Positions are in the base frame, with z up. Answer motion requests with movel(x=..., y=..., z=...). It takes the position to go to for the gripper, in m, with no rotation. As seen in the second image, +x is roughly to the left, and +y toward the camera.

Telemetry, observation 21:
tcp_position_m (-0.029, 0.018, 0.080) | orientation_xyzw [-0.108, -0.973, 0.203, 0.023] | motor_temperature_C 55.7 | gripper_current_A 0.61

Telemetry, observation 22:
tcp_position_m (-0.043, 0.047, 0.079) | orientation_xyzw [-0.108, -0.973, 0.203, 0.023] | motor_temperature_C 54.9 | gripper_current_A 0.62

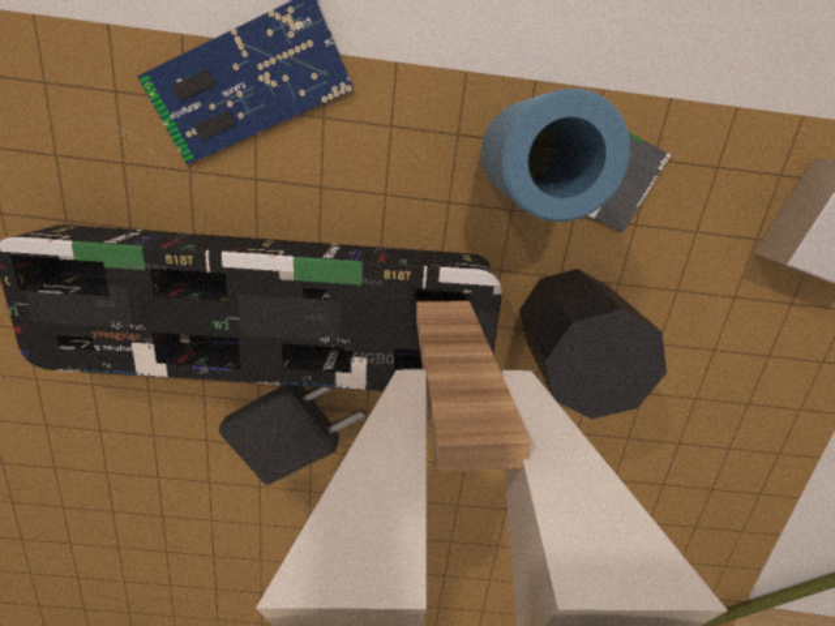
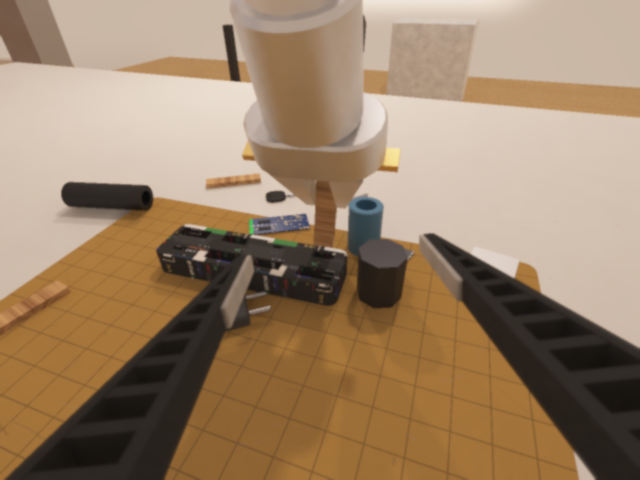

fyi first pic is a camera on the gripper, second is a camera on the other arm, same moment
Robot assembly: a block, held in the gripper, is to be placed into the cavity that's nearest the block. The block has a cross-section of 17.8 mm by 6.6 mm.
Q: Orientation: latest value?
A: [-0.108, -0.973, 0.203, 0.023]
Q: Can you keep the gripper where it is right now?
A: movel(x=-0.043, y=0.047, z=0.079)
